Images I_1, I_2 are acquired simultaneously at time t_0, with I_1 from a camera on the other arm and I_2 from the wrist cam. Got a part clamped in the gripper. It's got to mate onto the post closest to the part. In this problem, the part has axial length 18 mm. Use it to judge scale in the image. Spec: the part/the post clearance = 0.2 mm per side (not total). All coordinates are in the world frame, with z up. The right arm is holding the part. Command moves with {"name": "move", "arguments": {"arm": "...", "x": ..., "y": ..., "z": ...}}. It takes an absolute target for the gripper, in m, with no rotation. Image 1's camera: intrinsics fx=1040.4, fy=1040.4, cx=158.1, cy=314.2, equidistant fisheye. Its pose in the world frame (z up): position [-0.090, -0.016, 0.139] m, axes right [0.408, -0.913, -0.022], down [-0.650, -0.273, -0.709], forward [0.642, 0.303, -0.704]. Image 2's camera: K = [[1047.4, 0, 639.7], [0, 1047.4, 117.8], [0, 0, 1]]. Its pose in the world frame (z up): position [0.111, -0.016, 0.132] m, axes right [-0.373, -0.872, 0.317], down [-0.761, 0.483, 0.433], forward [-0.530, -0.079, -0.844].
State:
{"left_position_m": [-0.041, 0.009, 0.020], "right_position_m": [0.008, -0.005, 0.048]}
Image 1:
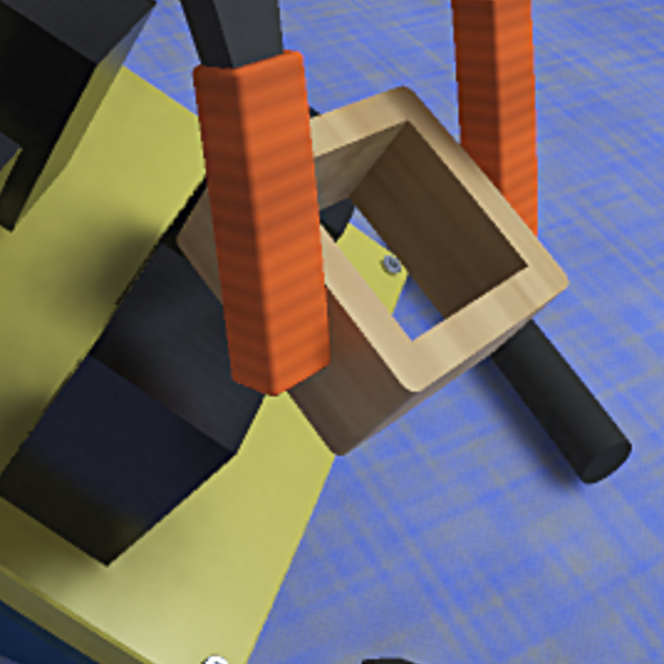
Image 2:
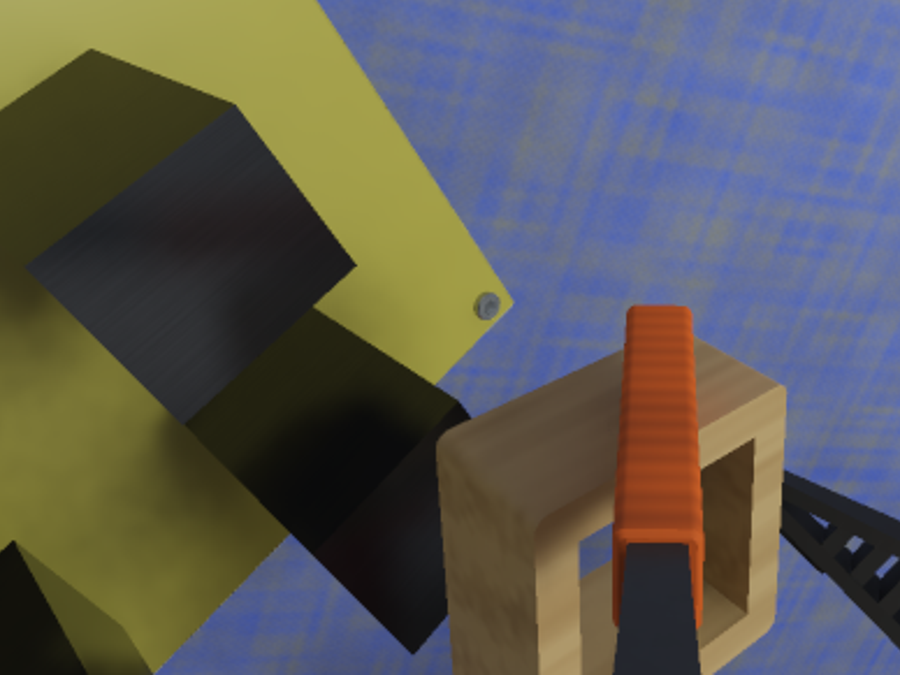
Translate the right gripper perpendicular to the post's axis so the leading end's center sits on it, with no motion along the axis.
{"name": "move", "arguments": {"arm": "right", "x": 0.003, "y": 0.005, "z": 0.053}}
